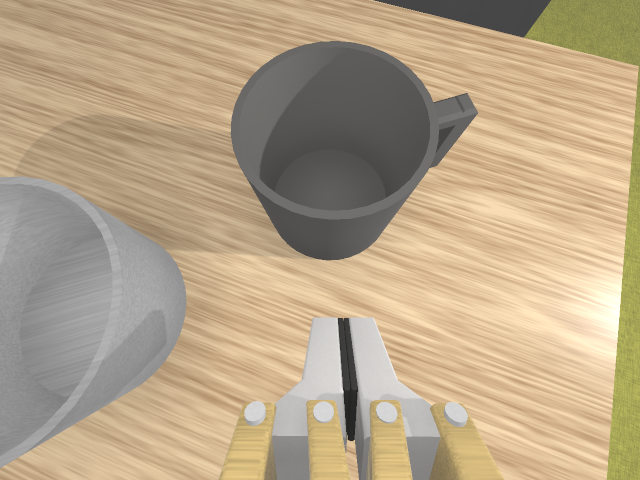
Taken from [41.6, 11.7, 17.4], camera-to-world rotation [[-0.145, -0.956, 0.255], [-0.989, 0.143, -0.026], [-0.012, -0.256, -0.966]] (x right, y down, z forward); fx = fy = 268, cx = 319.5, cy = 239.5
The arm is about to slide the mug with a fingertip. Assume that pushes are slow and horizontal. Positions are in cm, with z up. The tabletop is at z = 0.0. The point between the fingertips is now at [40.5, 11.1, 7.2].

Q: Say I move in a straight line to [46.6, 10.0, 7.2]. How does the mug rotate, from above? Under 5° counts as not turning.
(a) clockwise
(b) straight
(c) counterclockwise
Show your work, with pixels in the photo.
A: The push goes from [342, 341] to [345, 182].
In the photo, it goes mostly up.
The center of mass is at [340, 175]. Projected to the push's height, it's at [345, 132].
The push's line passes through the center of mass.
Pushing up, through the center of mass, slides it with almost no turn.
Answer: b
